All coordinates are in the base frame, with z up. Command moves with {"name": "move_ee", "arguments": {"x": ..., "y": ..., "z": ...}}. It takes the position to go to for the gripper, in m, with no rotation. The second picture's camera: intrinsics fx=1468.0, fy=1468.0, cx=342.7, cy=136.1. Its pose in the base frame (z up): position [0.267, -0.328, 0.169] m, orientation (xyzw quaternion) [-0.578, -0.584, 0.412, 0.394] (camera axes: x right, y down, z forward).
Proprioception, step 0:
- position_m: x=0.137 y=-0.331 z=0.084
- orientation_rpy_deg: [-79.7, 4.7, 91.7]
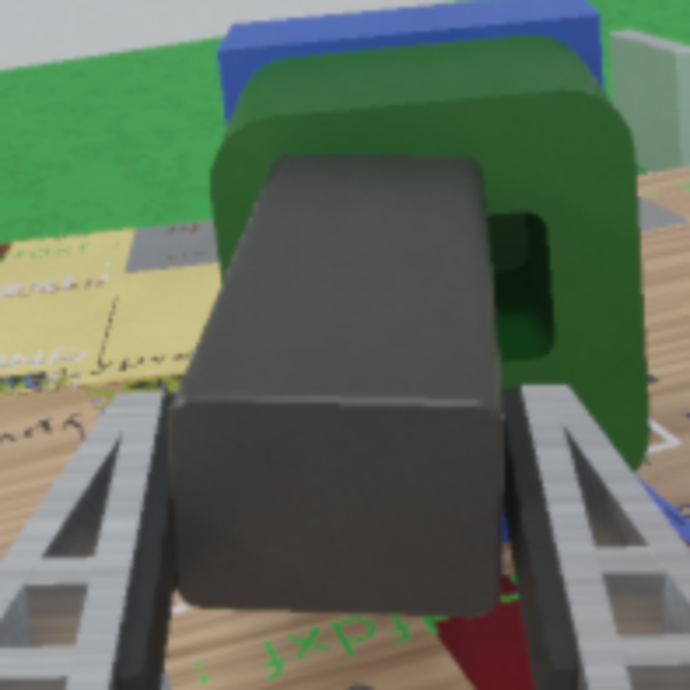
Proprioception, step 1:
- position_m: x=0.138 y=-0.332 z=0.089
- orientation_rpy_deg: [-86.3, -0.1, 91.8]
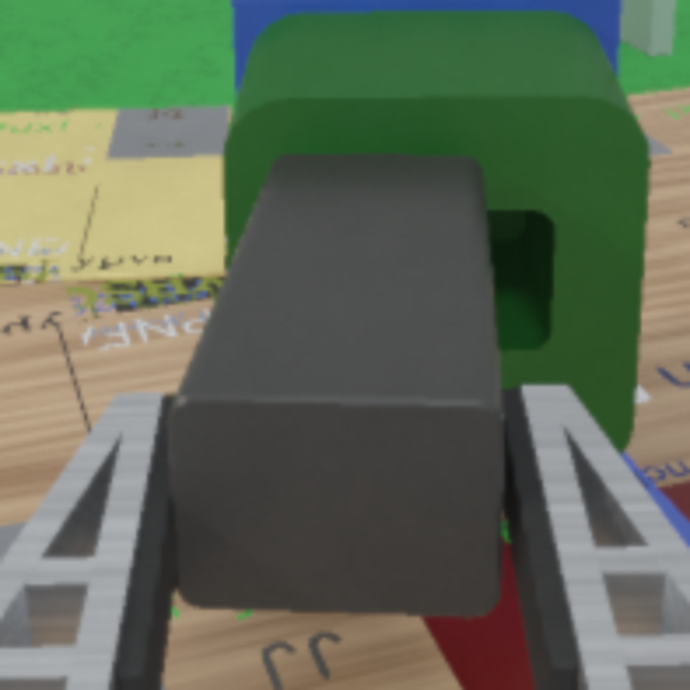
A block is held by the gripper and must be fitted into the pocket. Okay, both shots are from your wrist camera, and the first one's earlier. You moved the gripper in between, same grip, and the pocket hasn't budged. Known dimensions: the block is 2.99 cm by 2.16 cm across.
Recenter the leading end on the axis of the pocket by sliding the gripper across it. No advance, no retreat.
{"name": "move_ee", "arguments": {"x": 0.138, "y": -0.322, "z": 0.079}}
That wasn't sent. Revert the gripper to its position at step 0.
{"name": "move_ee", "arguments": {"x": 0.137, "y": -0.331, "z": 0.084}}
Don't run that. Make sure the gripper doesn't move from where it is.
{"name": "move_ee", "arguments": {"x": 0.138, "y": -0.332, "z": 0.089}}
